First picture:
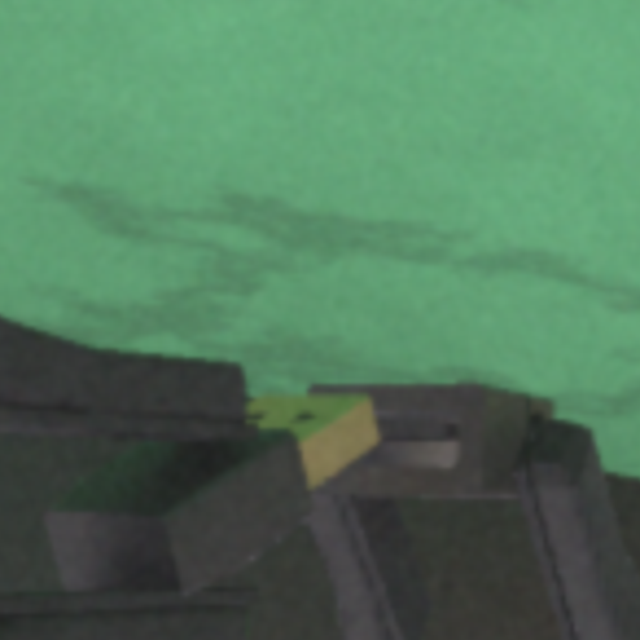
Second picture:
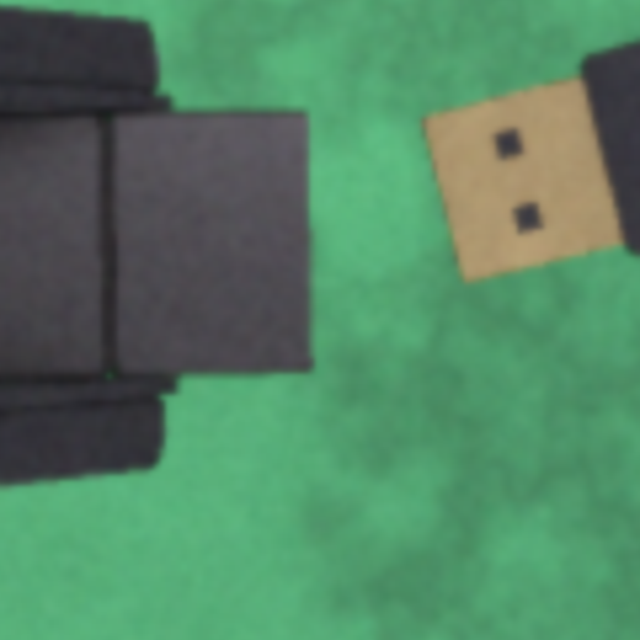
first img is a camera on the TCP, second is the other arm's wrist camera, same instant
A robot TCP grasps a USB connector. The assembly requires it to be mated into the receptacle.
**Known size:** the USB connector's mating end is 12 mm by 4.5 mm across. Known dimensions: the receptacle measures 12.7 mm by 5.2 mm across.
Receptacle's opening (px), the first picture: (393, 438)
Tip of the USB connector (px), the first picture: (321, 417)
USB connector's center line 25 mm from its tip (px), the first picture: (147, 531)
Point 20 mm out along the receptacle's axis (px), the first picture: (308, 428)
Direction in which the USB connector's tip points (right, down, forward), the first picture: [0.48, -0.39, 0.78]
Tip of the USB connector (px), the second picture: (447, 199)
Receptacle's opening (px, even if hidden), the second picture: (300, 242)
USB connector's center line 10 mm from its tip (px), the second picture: (583, 164)
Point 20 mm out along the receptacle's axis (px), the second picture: (580, 237)
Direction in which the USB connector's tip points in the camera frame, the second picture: [-0.94, 0.24, 0.23]
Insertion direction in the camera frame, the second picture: [-0.98, 0.02, -0.20]
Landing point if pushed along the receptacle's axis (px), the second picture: (296, 202)
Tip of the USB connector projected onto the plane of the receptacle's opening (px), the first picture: (366, 423)
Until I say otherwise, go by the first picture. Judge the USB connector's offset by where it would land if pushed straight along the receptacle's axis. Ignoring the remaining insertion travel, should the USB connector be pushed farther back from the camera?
No.
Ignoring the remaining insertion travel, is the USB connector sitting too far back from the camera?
Yes.
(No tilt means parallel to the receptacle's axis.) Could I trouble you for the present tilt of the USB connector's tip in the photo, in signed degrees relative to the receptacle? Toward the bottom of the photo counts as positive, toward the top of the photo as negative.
-26°
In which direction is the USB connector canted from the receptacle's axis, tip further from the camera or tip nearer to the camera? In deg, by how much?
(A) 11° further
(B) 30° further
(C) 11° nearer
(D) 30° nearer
C
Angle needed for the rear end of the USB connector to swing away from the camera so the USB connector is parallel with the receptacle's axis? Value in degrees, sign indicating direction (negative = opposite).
-11
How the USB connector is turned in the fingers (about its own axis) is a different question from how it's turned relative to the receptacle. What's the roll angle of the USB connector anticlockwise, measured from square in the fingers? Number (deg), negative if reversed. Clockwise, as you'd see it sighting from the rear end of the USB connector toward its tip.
-3
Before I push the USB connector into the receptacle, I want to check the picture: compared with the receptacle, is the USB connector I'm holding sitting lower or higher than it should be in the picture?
higher
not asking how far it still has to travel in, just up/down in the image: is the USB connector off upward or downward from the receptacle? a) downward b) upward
b
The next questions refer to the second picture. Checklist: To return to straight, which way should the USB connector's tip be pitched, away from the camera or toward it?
The tip should be pitched 25° toward the camera.
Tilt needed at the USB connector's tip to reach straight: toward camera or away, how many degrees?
Toward, 25°
